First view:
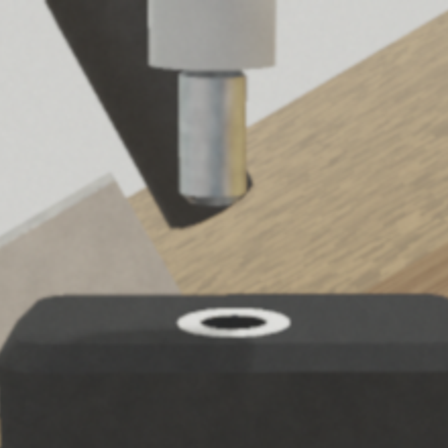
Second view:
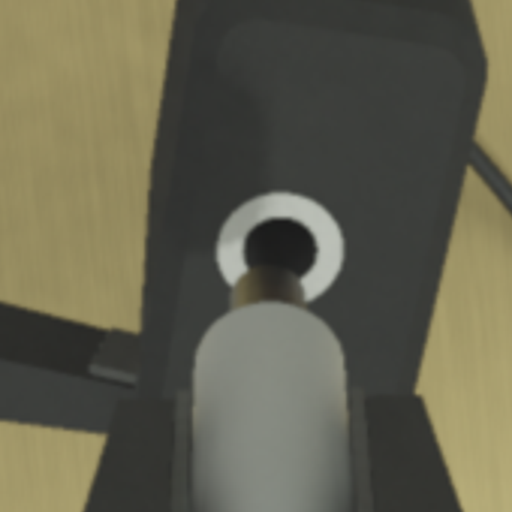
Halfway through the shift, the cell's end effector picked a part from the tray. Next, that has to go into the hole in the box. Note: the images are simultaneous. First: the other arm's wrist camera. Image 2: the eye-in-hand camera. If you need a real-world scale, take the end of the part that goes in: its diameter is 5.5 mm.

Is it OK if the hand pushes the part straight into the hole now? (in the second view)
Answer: No. Shift the part 1.0 mm to the right and 1.9 mm further from the camera. Then push it straight in.
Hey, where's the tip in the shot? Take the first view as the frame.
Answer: [213, 201]
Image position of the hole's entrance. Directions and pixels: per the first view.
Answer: [233, 322]
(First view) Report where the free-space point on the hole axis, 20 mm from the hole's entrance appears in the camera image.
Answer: [231, 84]
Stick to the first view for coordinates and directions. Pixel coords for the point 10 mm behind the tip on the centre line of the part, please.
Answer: [213, 77]
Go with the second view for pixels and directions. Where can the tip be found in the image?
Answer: [268, 293]
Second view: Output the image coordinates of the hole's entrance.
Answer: [280, 250]
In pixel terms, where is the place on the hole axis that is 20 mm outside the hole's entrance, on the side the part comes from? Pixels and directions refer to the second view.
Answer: [286, 378]
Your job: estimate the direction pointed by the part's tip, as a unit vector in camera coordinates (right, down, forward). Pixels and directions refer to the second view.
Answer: [-0.01, -0.54, 0.84]
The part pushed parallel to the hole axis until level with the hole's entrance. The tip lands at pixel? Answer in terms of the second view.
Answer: [265, 229]
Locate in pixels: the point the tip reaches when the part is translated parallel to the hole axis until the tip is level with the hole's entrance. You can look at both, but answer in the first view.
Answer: [214, 326]
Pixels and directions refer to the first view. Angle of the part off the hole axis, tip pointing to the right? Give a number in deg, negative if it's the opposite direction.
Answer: -0.7
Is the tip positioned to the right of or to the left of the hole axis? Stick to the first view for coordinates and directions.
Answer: left
